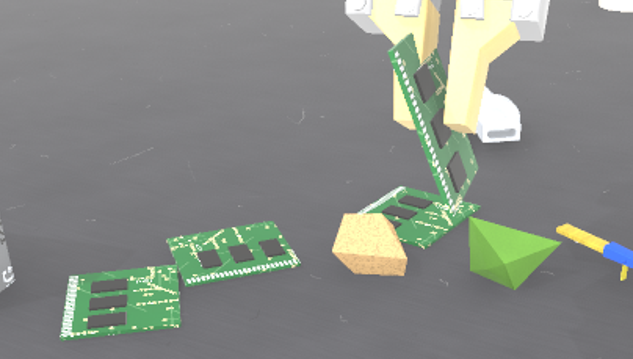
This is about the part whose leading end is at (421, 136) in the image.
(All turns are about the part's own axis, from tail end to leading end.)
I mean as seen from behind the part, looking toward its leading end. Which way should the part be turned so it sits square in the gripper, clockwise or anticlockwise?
anticlockwise
